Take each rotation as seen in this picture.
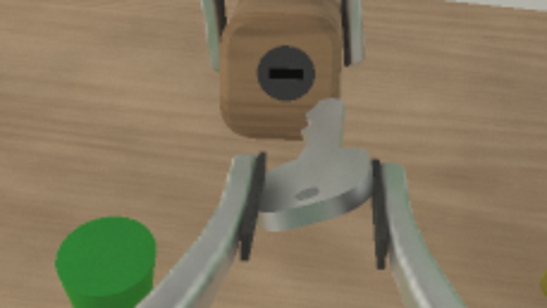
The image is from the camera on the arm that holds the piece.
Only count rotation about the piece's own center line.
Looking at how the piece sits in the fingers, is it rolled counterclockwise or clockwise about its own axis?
counterclockwise
